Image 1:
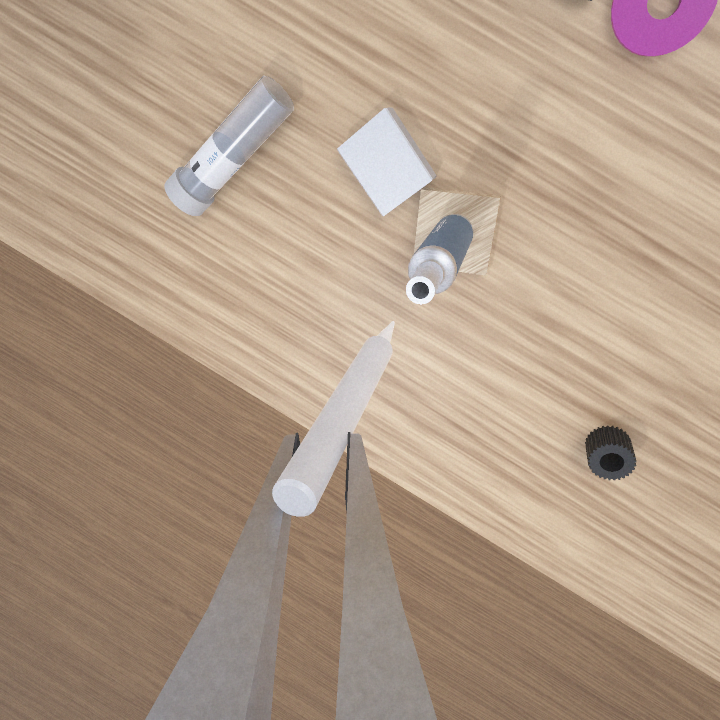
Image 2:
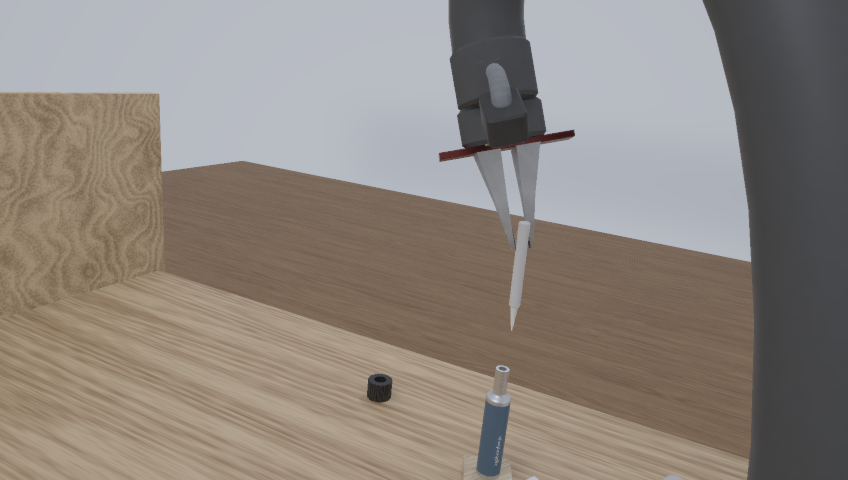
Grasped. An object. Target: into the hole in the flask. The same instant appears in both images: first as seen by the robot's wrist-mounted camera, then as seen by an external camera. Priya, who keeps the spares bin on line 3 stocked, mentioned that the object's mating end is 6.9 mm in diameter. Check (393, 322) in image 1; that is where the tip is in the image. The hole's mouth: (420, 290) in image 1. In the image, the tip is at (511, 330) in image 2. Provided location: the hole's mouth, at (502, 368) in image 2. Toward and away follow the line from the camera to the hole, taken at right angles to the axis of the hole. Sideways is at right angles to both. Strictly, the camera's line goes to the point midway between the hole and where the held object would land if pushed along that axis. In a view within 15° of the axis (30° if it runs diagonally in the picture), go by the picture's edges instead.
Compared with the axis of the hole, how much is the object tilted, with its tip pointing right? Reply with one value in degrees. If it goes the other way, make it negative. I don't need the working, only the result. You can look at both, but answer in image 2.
1

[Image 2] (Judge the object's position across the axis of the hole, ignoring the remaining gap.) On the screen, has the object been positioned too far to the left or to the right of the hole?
It has been positioned too far to the right.
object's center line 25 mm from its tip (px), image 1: (377, 349)
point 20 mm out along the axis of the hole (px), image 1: (411, 305)
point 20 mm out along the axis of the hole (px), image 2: (505, 349)
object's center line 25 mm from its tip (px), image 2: (514, 305)
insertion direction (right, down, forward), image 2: [-0.09, 0.96, 0.28]
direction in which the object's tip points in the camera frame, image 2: [-0.07, 0.96, 0.28]
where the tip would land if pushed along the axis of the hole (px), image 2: (505, 368)
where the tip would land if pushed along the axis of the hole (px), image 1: (413, 290)
